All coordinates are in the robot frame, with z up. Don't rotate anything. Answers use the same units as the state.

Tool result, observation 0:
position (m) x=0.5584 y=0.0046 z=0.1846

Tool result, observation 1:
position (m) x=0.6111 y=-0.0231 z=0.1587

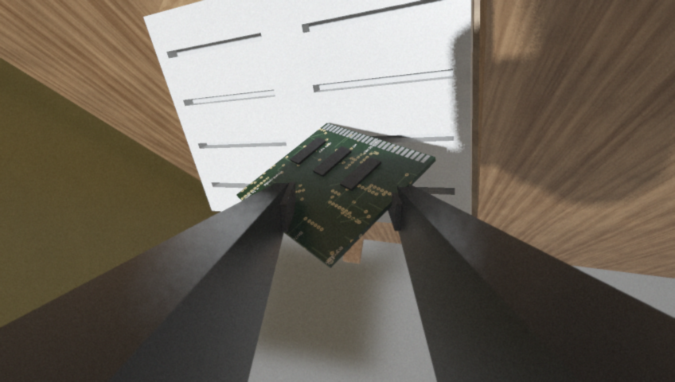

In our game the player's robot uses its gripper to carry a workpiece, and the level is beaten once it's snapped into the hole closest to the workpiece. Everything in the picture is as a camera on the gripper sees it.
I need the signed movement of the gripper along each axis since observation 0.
x=0.0527 y=-0.0277 z=-0.0259
